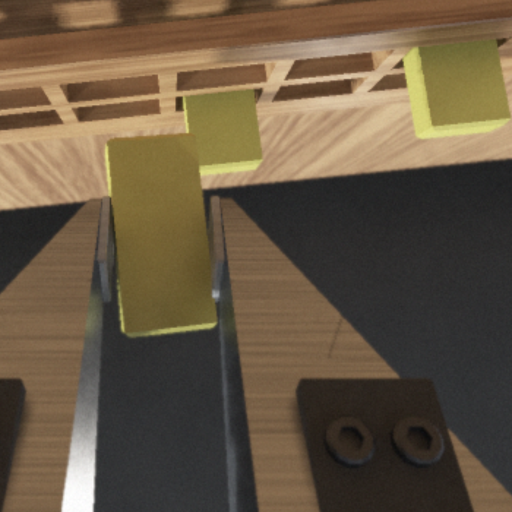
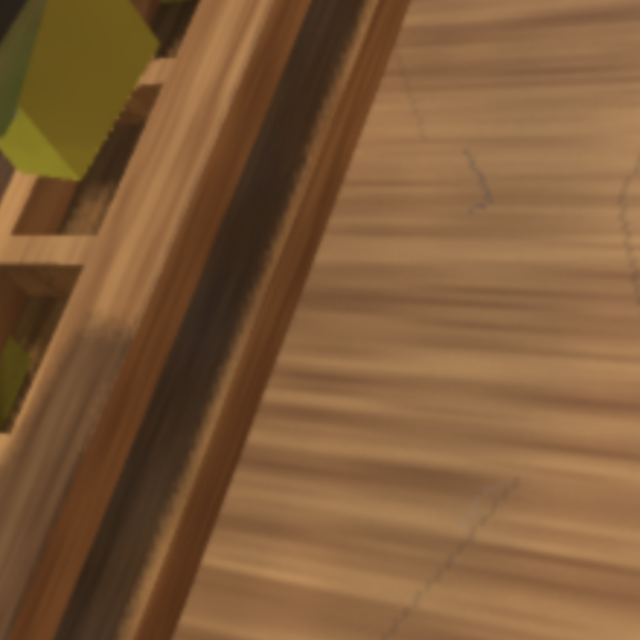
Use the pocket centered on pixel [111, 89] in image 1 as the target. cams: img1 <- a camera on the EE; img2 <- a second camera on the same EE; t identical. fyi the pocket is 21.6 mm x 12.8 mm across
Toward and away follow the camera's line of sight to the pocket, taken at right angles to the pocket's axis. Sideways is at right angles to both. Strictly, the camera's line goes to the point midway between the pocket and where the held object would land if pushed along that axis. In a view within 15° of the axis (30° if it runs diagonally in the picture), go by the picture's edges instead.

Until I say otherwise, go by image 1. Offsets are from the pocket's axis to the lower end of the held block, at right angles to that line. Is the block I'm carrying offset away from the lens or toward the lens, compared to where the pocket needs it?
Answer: It's offset toward the lens.
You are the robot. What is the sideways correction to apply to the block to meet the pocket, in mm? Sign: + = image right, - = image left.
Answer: -7 mm
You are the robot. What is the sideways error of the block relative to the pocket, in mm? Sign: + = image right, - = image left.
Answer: +7 mm
